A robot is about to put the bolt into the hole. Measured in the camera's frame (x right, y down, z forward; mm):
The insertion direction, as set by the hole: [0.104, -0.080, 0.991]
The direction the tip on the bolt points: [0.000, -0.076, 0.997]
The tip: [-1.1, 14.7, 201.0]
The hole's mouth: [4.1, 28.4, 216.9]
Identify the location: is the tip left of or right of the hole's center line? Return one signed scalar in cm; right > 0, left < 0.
-0.36

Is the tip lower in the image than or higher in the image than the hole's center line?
higher

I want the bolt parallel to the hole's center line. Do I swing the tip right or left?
right
